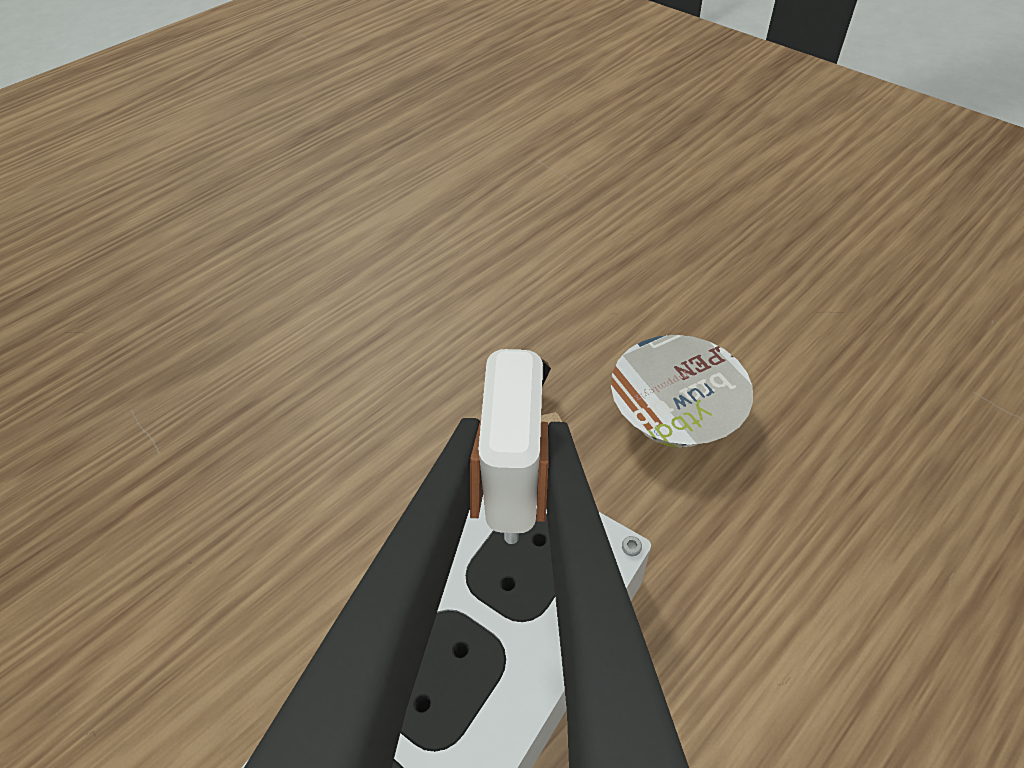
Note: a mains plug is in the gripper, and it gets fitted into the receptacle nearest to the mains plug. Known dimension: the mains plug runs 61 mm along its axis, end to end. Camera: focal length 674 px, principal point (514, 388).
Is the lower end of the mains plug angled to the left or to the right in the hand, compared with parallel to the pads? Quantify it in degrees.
0 degrees
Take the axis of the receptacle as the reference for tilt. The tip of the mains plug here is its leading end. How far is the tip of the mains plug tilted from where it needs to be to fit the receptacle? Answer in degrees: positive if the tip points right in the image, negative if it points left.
-2°
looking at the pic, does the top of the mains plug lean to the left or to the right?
right
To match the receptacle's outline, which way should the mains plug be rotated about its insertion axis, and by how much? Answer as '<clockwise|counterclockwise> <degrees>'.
clockwise 32
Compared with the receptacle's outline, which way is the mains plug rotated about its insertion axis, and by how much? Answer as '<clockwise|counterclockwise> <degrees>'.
counterclockwise 32
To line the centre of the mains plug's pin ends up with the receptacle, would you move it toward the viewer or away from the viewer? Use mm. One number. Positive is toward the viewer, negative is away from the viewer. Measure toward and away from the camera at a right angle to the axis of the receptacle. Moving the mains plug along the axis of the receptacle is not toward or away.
3.1
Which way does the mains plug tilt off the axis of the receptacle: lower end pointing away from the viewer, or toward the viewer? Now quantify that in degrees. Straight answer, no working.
5 degrees away
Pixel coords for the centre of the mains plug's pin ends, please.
(513, 508)
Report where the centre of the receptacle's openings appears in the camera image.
(523, 561)
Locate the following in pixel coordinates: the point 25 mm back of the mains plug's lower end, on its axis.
(512, 470)
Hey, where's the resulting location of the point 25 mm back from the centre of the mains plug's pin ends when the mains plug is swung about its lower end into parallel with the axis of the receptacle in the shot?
(508, 464)
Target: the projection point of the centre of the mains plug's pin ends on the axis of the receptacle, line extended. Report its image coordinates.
(519, 516)
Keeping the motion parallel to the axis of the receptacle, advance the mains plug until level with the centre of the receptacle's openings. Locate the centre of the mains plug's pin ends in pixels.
(518, 553)
